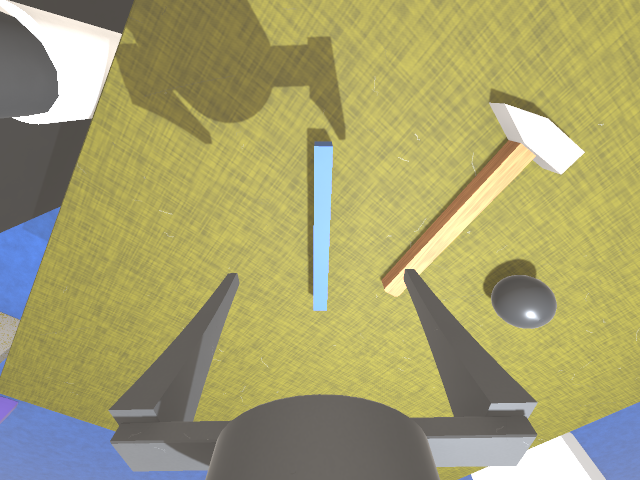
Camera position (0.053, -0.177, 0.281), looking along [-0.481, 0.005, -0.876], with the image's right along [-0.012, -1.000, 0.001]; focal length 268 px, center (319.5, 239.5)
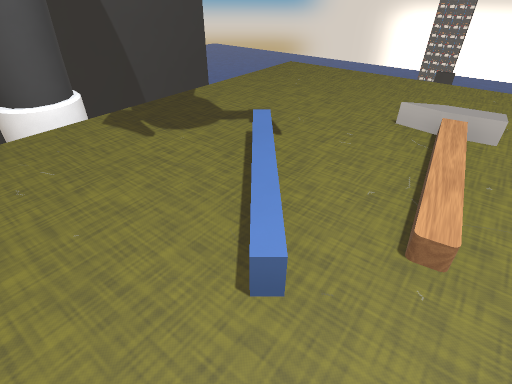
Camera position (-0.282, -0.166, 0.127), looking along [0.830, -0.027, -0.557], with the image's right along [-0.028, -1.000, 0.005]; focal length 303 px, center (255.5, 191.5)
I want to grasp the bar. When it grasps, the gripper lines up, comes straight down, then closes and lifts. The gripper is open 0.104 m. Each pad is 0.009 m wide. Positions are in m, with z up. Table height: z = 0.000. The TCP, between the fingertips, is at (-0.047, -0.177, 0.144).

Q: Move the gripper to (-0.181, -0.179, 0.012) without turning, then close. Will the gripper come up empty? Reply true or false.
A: false

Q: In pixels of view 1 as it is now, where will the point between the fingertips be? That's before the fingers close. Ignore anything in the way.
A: (323, 298)

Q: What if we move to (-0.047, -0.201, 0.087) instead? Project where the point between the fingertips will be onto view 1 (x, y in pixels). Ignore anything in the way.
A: (351, 233)

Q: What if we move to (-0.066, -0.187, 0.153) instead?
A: (337, 308)
